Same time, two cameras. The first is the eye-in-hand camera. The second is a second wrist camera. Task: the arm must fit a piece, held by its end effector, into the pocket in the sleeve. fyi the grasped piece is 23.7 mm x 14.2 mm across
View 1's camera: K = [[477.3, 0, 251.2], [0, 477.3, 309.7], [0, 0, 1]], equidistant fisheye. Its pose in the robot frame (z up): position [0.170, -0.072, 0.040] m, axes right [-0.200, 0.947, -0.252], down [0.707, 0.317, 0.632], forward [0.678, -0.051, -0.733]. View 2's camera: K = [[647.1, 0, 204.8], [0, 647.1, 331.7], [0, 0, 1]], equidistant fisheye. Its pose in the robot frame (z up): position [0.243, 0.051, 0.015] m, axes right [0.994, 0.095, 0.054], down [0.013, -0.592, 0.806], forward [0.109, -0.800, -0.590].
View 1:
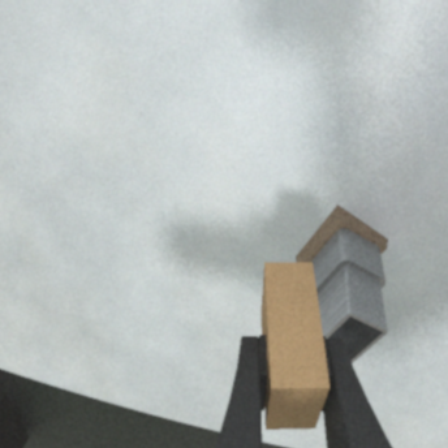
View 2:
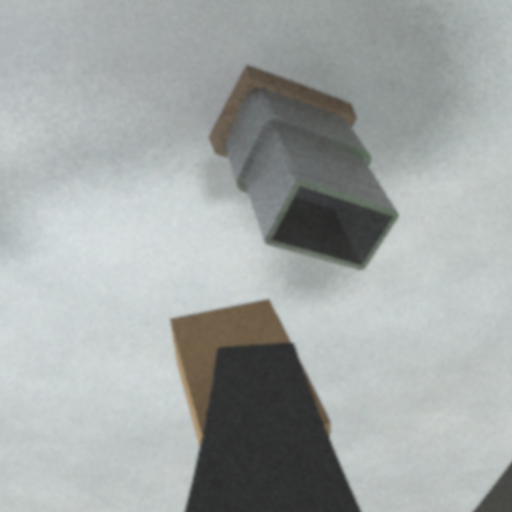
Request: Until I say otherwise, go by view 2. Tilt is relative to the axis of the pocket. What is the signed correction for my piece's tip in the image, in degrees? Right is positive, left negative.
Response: 6°
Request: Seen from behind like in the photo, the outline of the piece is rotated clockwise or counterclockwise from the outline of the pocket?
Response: counterclockwise
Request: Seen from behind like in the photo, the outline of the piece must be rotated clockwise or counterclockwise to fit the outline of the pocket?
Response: clockwise
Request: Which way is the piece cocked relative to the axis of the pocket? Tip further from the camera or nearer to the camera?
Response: Further
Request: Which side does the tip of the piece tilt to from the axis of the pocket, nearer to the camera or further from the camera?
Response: Further
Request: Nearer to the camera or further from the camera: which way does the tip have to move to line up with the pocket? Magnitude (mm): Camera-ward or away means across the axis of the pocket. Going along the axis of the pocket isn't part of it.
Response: Nearer, 17.4 mm
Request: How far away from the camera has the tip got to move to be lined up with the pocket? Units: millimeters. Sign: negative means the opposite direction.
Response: -17.4
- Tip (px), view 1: [285, 288]
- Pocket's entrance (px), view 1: [346, 343]
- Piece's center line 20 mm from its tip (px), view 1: [289, 341]
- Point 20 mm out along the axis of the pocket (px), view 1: [348, 389]
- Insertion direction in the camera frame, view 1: [0.09, -0.71, 0.69]
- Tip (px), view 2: [222, 332]
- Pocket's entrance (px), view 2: [333, 227]
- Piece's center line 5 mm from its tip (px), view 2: [227, 344]
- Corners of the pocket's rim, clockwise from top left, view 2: [299, 185], [393, 216], [361, 265], [270, 240]
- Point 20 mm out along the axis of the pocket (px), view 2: [360, 285]
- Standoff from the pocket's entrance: 2.9 mm
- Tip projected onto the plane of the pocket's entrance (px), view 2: [220, 323]
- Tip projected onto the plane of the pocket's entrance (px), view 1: [285, 282]
